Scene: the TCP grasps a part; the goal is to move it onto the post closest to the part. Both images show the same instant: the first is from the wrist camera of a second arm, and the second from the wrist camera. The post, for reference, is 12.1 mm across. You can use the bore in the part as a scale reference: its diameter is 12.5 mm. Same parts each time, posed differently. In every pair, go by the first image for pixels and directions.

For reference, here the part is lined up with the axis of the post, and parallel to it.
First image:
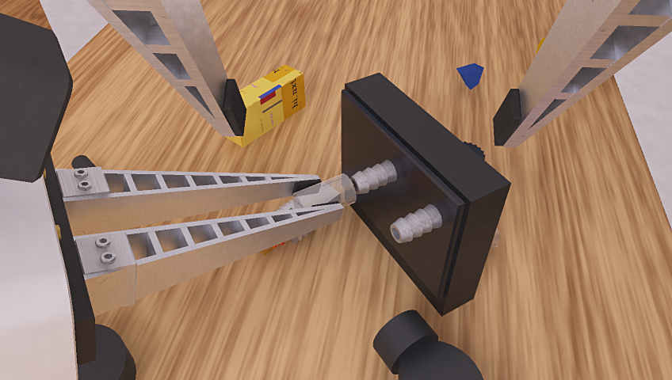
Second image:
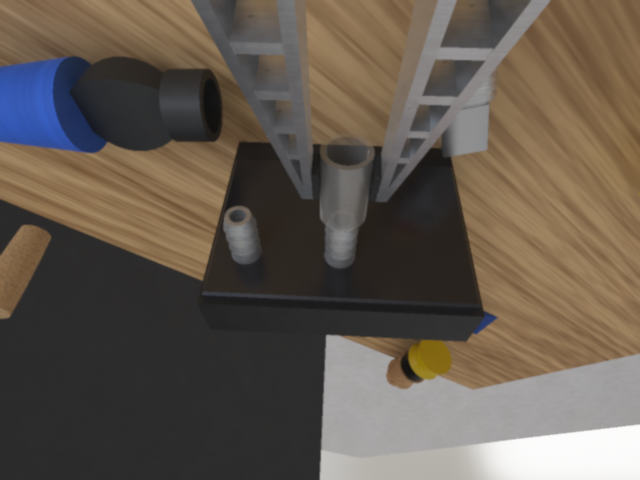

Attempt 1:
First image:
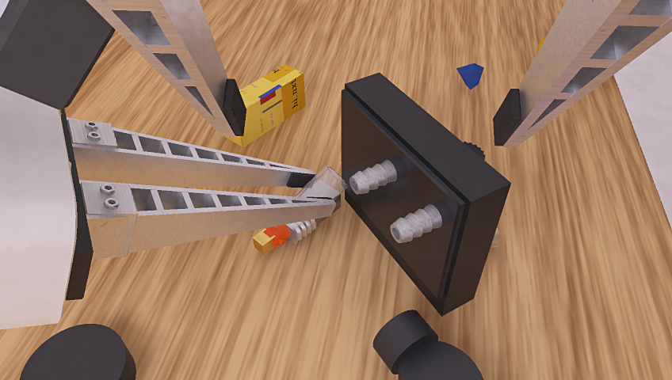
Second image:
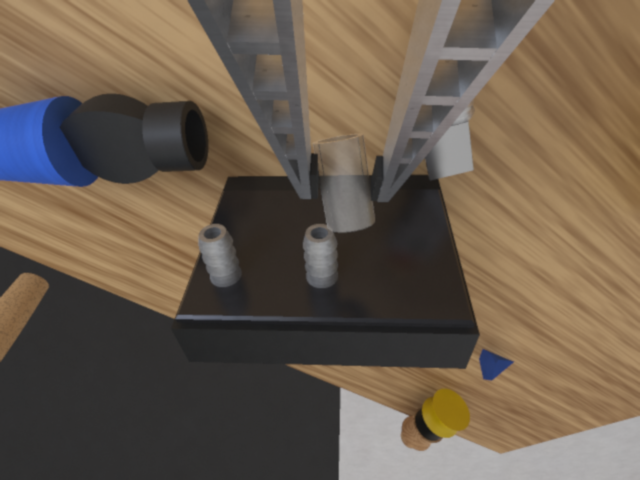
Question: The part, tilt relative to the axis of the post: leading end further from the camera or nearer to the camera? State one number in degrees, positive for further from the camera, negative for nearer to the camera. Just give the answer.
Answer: -13
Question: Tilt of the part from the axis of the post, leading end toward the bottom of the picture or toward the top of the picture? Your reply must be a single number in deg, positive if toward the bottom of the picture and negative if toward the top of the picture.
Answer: -22
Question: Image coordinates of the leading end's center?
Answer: (337, 175)
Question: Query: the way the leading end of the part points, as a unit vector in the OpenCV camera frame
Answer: [0.70, -0.70, 0.12]

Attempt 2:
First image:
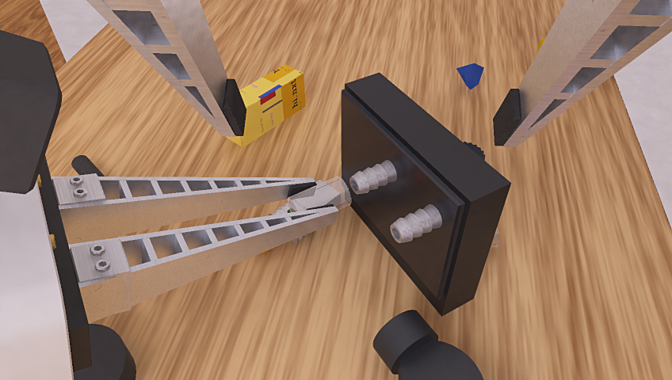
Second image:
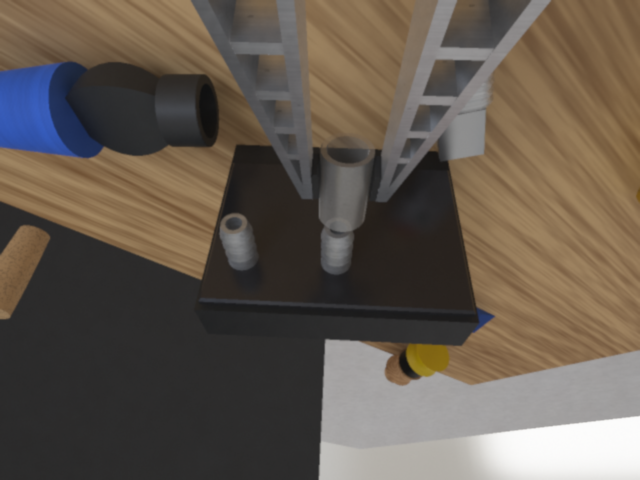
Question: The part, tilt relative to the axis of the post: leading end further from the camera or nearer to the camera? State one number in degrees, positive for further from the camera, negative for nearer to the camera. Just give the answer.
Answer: -3
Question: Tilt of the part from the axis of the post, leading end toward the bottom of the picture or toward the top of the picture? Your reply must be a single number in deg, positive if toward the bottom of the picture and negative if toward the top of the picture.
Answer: -1
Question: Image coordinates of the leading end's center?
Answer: (344, 190)
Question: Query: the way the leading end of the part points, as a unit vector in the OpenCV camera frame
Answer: [0.87, -0.39, 0.30]

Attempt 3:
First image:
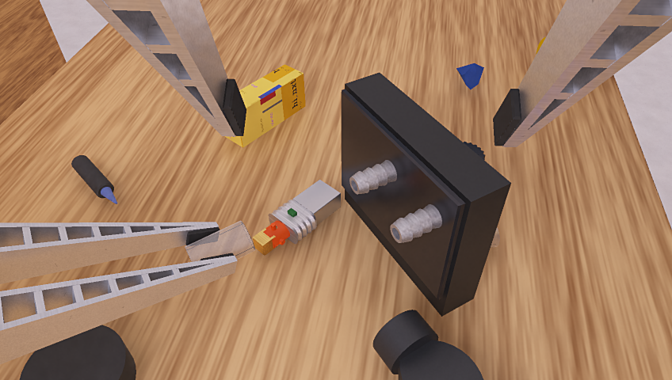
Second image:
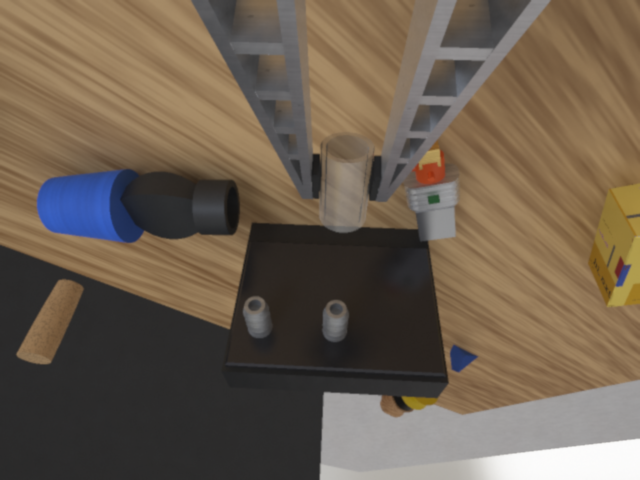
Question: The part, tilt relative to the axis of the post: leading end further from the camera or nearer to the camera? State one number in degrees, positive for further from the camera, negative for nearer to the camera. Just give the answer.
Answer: -4
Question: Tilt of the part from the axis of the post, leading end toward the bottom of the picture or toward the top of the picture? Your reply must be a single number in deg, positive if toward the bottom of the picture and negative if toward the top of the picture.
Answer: -3
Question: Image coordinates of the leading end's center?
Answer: (248, 235)
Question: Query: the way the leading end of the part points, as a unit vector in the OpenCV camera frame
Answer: [0.86, -0.42, 0.28]
